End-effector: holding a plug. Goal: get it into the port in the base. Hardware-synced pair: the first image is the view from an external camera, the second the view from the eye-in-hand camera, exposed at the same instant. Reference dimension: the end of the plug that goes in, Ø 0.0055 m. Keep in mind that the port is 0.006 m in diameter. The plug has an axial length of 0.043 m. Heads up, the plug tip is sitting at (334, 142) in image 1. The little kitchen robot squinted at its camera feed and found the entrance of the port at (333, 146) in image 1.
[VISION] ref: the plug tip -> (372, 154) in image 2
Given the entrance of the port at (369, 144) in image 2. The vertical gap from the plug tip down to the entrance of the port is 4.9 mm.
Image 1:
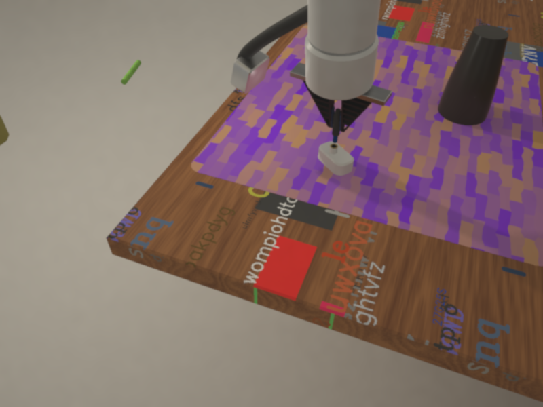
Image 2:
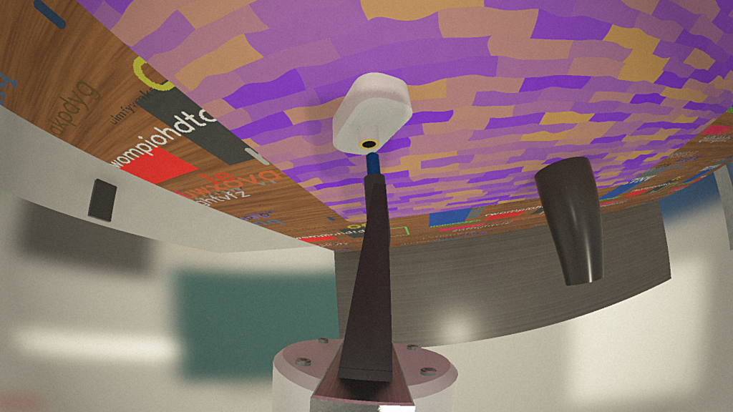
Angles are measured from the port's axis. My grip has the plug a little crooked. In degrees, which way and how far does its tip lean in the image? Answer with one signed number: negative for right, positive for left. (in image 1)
-2°
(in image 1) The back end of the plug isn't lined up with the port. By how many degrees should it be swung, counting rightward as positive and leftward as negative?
+2°
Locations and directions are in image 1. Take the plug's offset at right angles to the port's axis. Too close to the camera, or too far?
Too far.
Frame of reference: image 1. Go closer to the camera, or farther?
Closer.
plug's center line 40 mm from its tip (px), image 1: (337, 111)
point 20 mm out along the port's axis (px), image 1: (335, 131)
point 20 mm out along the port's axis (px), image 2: (372, 187)
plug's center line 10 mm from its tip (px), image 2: (374, 175)
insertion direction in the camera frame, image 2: [-0.07, -0.95, 0.29]
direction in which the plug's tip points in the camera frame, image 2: [-0.07, -0.95, 0.32]
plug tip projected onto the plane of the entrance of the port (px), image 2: (371, 144)
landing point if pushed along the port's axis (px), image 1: (334, 145)
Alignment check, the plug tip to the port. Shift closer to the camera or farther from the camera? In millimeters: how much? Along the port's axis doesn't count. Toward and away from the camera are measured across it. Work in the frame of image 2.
closer, 0.1 mm
